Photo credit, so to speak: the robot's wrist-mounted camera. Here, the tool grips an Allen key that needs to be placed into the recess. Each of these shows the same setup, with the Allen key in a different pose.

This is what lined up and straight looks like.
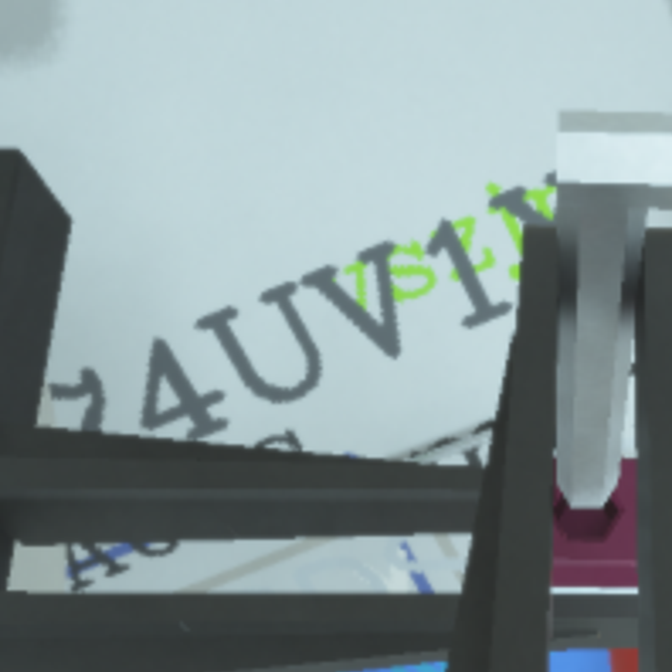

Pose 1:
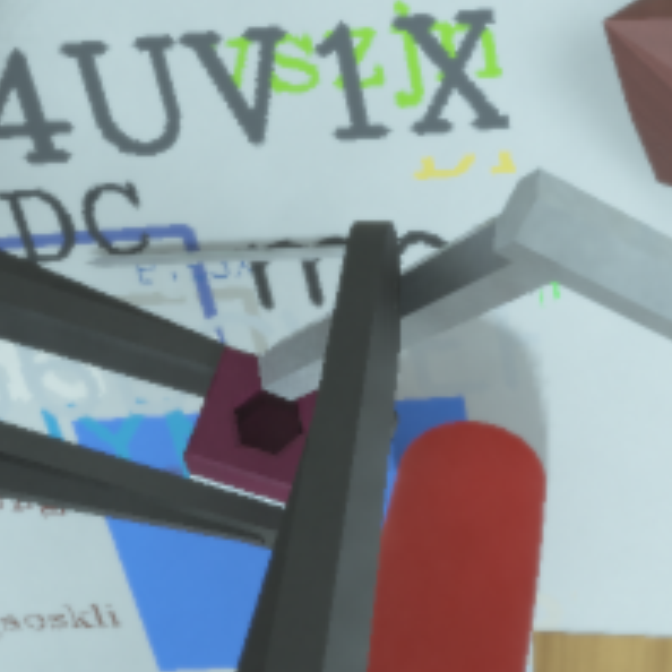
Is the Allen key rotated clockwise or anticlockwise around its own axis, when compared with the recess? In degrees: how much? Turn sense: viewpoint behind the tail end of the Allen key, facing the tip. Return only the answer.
1° clockwise

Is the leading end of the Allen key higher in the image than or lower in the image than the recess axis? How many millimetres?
4.0 mm higher

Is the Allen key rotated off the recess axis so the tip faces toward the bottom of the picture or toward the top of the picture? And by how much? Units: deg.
5° up

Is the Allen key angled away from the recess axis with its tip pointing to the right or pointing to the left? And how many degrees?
18° left

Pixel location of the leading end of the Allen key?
(285, 370)

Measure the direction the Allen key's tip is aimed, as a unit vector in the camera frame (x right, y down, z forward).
[-0.49, 0.16, 0.86]

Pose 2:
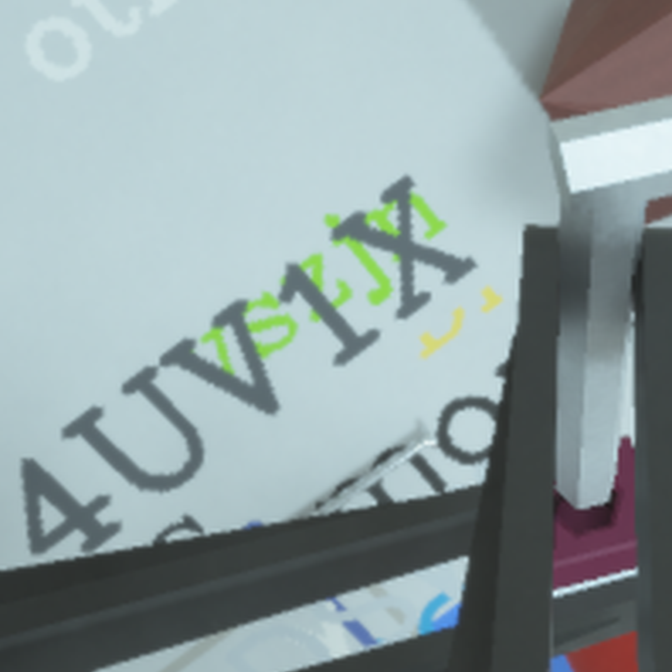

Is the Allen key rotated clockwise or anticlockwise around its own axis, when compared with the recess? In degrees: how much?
0°

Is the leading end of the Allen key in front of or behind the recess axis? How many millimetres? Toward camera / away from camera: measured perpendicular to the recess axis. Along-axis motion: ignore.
0.1 mm behind

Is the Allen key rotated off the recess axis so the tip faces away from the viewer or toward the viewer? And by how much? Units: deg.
0°

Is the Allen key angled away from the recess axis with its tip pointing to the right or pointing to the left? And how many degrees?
0°

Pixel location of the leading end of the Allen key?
(585, 482)

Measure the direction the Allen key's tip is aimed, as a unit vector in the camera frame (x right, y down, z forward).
[-0.04, 0.42, 0.91]

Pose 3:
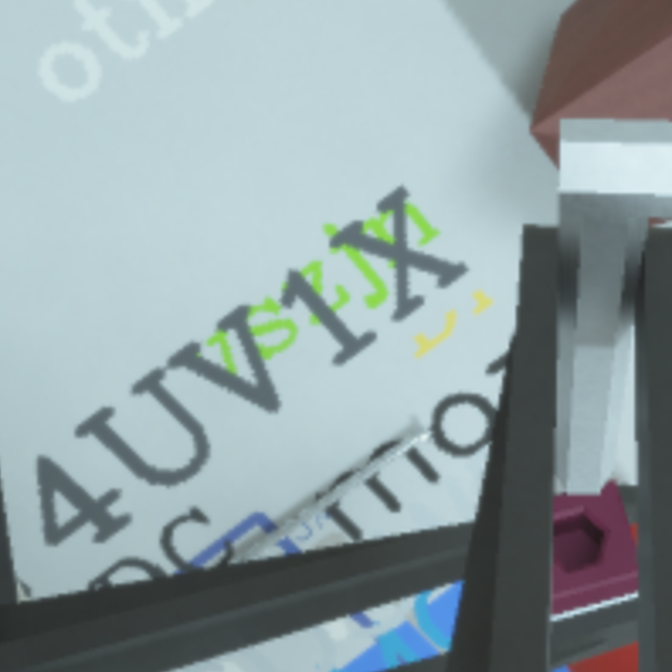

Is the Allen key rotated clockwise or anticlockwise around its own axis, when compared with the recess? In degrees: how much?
17° clockwise

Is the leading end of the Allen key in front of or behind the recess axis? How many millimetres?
0.0 mm

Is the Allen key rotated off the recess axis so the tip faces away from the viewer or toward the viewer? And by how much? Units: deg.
0°

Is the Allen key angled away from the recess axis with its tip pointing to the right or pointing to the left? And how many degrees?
0°

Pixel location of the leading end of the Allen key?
(582, 469)

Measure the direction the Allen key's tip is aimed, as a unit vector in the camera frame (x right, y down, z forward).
[-0.05, 0.39, 0.92]

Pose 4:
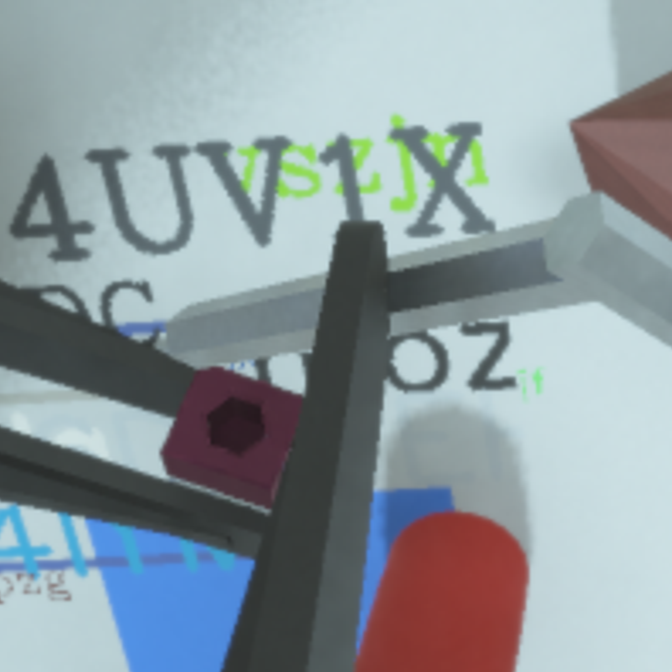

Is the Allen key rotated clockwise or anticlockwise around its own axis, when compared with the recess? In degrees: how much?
4° anticlockwise

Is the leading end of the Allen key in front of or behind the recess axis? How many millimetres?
0.9 mm in front

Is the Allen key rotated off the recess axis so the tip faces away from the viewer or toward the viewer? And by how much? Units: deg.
22° away

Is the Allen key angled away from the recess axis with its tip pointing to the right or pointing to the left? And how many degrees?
28° left

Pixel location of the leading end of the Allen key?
(191, 337)

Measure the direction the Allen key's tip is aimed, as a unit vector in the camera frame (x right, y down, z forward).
[-0.67, 0.08, 0.74]
